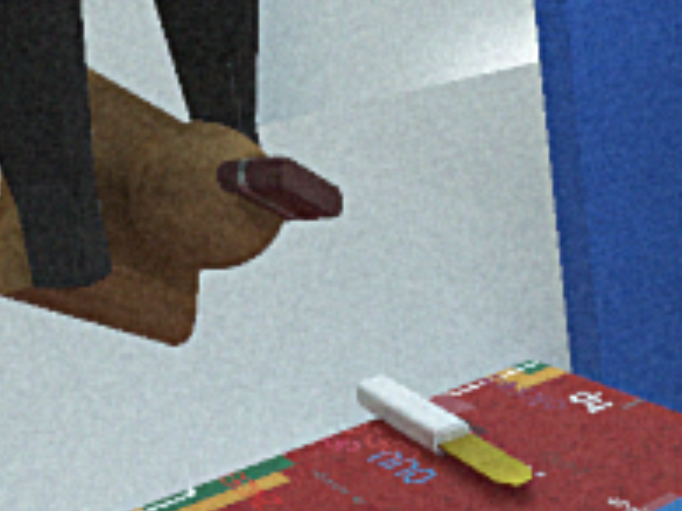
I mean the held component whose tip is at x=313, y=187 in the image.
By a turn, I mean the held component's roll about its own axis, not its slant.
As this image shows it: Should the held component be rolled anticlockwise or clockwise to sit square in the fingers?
Anticlockwise
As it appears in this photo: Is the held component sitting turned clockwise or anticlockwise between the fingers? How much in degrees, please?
30.0 degrees clockwise
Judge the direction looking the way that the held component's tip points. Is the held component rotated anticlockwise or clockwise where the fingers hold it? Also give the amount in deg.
30.0 degrees anticlockwise
